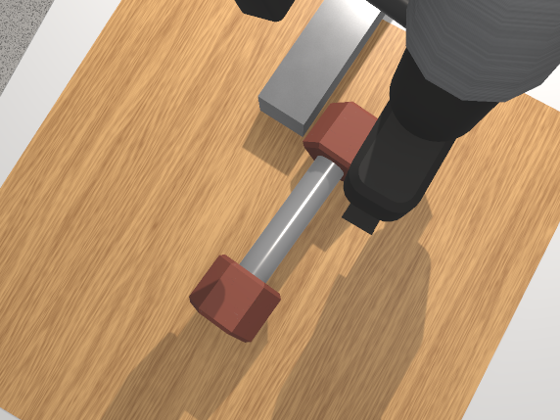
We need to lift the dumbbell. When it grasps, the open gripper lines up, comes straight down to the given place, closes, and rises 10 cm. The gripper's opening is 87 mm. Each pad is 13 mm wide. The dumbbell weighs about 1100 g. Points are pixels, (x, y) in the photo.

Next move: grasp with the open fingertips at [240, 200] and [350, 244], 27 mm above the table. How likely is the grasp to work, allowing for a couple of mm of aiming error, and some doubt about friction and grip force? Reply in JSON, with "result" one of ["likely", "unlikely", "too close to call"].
{"result": "too close to call"}
